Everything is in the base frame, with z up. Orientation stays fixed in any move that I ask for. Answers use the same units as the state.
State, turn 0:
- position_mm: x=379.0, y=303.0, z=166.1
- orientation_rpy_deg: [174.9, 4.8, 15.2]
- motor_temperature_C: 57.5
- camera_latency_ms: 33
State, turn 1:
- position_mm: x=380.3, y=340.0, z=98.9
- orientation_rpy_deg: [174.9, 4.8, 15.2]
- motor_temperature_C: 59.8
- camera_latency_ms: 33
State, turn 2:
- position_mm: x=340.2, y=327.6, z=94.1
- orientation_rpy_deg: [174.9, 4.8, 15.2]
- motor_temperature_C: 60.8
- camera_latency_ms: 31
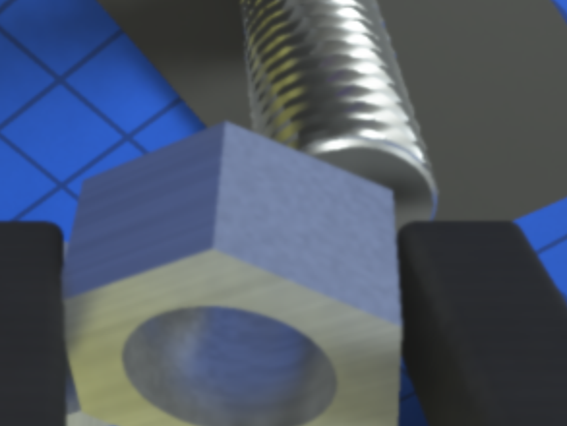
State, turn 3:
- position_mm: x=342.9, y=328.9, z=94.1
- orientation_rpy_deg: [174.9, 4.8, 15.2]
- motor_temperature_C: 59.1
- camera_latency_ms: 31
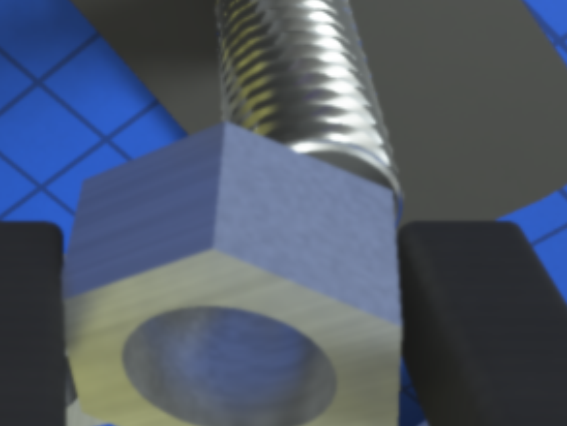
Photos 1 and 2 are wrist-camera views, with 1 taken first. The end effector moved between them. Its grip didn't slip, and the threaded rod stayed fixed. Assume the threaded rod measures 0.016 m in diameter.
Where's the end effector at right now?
x=342.9, y=328.9, z=94.1
